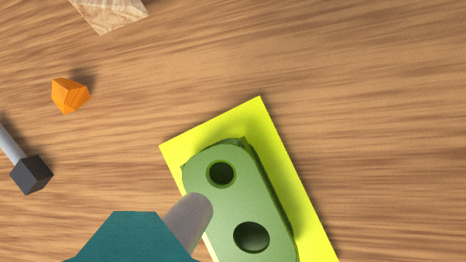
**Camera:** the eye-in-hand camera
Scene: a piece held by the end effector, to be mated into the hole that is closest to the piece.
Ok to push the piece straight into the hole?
Yes. It's lined up and straight, so slide it straight in.
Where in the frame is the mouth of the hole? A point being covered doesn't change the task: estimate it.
(220, 174)
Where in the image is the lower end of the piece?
(195, 209)
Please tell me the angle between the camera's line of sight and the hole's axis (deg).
16°
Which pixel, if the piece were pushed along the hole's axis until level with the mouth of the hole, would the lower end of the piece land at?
(220, 174)
